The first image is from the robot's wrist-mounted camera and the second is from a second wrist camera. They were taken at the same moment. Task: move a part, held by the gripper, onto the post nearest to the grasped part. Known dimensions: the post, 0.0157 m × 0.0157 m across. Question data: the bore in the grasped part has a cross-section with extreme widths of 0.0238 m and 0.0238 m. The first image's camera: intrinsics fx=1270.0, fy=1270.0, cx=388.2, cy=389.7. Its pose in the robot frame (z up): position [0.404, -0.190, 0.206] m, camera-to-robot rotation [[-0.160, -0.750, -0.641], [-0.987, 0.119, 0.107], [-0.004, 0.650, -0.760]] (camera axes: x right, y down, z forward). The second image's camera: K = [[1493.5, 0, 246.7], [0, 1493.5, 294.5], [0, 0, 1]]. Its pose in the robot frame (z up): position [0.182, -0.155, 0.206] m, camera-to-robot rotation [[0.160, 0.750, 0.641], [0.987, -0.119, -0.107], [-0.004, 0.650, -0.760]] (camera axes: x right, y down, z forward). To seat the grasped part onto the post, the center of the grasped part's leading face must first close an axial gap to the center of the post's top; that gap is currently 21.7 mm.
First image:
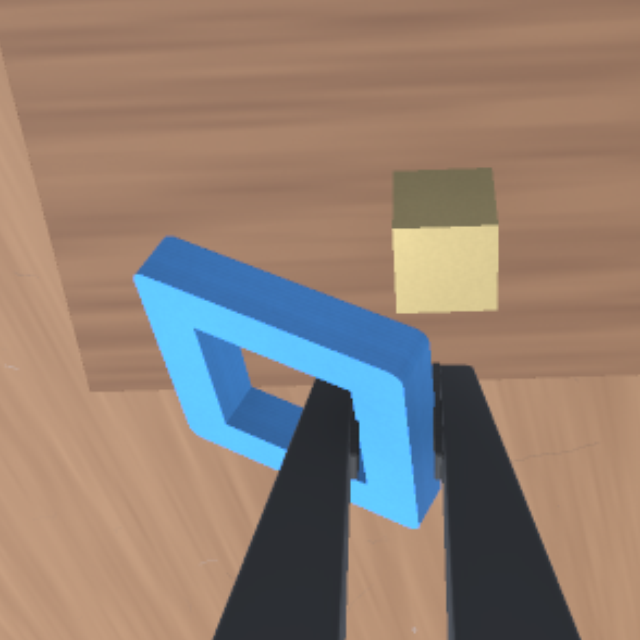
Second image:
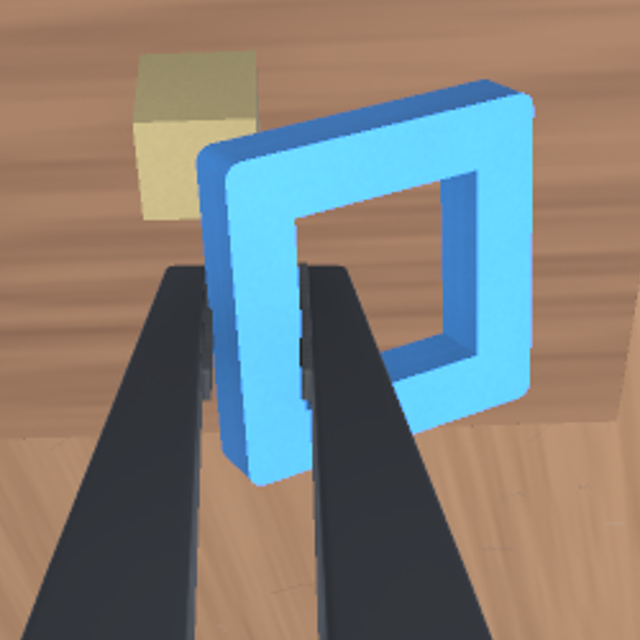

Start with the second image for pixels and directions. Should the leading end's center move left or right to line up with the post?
Left

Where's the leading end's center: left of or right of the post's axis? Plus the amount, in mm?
19.6 mm right

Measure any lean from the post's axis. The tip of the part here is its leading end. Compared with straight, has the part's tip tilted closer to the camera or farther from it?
Farther from the camera.

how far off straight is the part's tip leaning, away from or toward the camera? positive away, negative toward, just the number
+17°

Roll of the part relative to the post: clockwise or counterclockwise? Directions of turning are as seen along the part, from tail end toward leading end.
Clockwise

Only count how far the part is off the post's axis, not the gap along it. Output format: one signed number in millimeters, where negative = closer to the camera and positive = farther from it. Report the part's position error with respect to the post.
-0.9

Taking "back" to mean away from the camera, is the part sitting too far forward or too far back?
too far forward

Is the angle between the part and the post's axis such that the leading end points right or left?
Left

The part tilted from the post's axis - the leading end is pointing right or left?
Left
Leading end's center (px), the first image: [310, 368]
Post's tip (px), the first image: [446, 270]
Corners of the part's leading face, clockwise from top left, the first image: [161, 230], [430, 332], [442, 491], [217, 396]
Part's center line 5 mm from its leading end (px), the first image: [292, 395]
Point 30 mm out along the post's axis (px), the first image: [453, 400]
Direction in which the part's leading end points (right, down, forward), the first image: [0.47, -0.75, 0.47]
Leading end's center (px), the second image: [357, 269]
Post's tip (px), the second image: [198, 171]
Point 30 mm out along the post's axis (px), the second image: [190, 324]
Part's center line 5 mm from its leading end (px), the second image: [380, 283]
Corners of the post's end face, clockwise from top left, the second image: [132, 122], [255, 118], [260, 216], [143, 220]
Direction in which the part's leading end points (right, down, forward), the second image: [-0.46, -0.35, 0.82]
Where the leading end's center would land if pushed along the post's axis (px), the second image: [349, 162]
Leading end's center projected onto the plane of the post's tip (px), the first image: [317, 277]

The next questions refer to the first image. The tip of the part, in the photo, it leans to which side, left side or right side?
right

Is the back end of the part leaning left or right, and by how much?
Left, 27°
